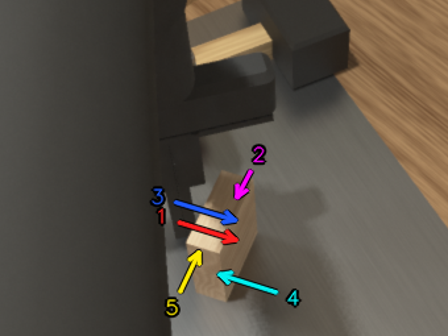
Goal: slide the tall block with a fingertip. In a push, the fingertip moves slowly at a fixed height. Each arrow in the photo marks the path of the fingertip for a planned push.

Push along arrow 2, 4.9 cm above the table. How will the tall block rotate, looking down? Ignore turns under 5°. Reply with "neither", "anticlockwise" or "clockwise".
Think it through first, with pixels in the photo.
The push goes from (250, 171) to (237, 197).
In the photo, it goes mostly down.
The center of mass is at (224, 237). Projected to the push's height, it's at (222, 225).
The push's line passes through the center of mass.
Pushing down, through the center of mass, slides it with almost no turn.
Answer: neither
